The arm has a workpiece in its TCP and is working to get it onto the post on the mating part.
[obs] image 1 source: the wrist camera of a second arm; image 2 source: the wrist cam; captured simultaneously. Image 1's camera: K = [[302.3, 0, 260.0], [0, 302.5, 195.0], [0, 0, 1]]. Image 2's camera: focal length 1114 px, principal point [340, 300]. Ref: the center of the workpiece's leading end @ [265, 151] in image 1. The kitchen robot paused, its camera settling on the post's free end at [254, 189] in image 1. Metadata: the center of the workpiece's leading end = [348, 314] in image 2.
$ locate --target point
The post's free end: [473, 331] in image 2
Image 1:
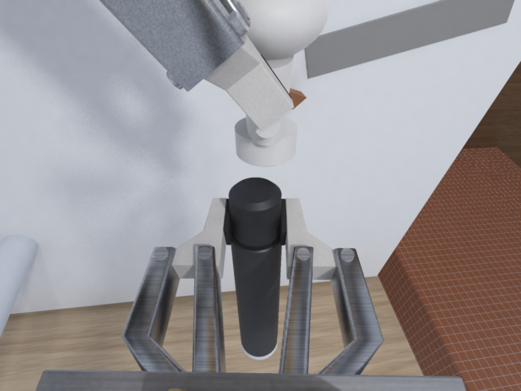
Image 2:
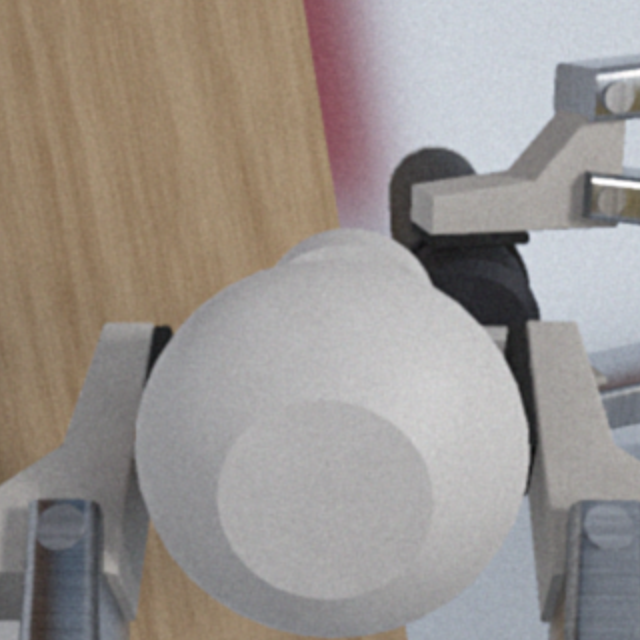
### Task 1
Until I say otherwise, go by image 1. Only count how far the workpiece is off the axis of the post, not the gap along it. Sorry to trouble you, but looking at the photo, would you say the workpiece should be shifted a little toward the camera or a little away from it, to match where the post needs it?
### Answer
toward
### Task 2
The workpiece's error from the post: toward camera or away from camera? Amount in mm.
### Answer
Away from camera, 17 mm.
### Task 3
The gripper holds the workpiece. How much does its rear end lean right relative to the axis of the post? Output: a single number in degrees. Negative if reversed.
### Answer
0.3
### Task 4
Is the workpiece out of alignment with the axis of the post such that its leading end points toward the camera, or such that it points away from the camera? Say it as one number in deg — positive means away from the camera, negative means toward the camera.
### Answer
-0.5
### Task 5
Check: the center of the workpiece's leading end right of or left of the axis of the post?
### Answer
right
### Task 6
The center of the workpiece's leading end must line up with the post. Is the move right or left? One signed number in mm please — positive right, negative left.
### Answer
-4
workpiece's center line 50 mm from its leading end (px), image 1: [266, 5]
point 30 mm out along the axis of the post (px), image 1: [252, 112]
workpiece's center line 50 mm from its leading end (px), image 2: [330, 462]
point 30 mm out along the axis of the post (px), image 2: [494, 407]
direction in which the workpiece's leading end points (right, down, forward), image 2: [0.04, -0.26, 0.96]
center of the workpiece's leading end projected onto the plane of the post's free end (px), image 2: [349, 302]
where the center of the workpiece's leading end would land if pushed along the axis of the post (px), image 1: [265, 163]
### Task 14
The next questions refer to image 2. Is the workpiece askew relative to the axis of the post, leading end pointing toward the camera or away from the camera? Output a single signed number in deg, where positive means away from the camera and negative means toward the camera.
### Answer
0.4
